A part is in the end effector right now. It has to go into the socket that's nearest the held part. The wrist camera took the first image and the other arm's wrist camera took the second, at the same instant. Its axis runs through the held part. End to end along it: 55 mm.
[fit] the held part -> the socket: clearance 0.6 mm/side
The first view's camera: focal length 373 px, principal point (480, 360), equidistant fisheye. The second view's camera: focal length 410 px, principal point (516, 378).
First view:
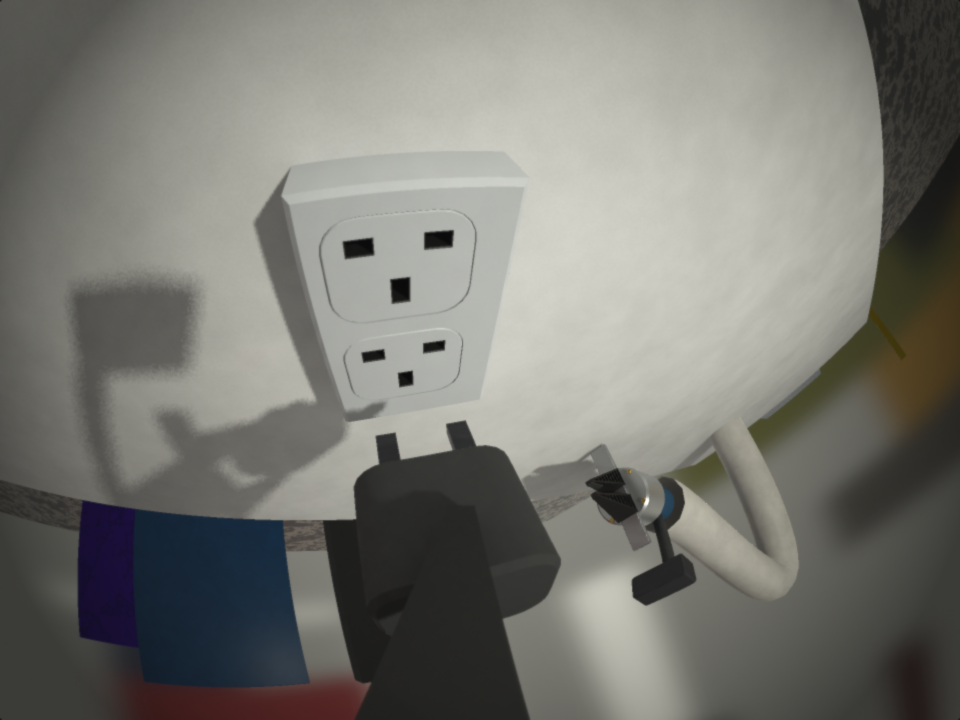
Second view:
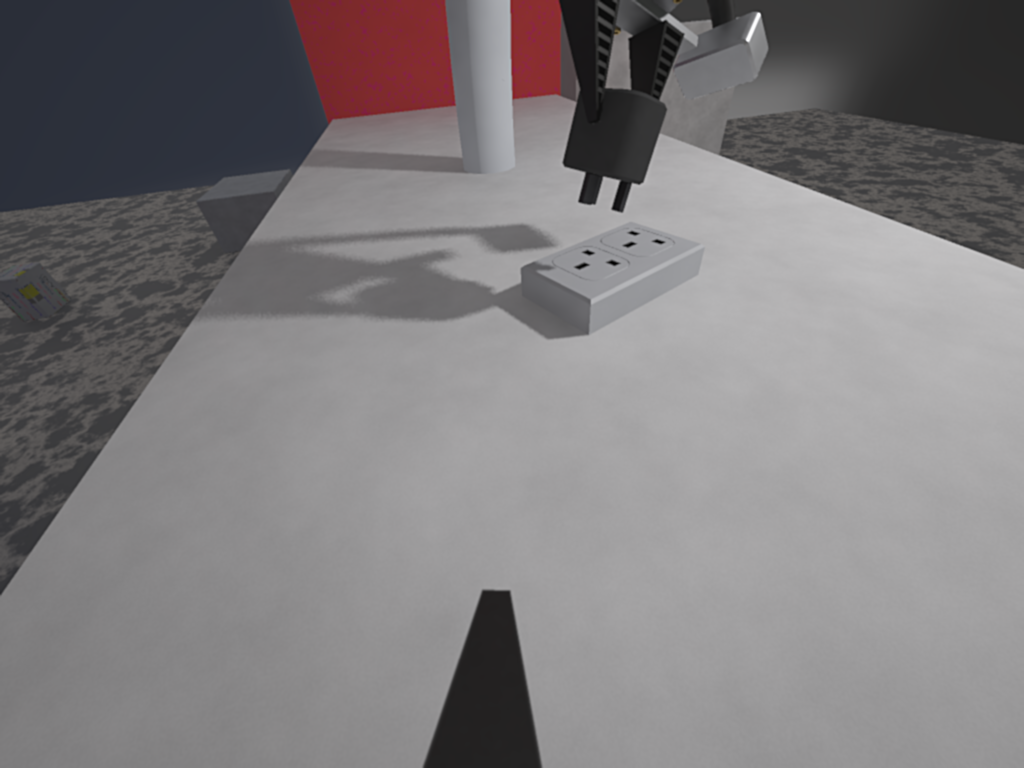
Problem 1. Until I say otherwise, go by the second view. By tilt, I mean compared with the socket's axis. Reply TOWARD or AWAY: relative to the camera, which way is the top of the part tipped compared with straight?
AWAY
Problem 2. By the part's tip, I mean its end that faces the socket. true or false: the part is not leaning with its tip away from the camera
true
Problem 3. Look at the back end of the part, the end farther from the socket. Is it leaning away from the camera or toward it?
Away
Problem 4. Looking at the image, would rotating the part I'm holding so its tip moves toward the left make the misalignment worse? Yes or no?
Yes
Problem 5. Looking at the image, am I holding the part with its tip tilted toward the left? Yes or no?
Yes
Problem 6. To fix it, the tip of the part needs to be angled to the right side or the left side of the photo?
It needs to be angled to the right side.
